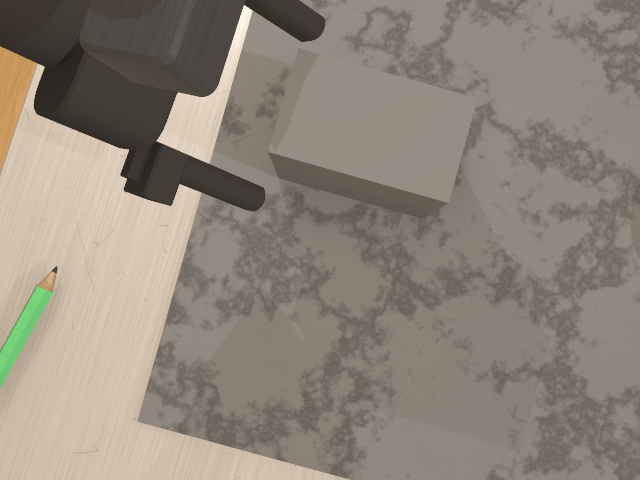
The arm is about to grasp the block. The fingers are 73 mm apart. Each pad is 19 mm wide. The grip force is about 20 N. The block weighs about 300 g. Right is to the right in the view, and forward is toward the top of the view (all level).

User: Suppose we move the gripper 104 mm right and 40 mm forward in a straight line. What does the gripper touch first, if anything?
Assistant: The block
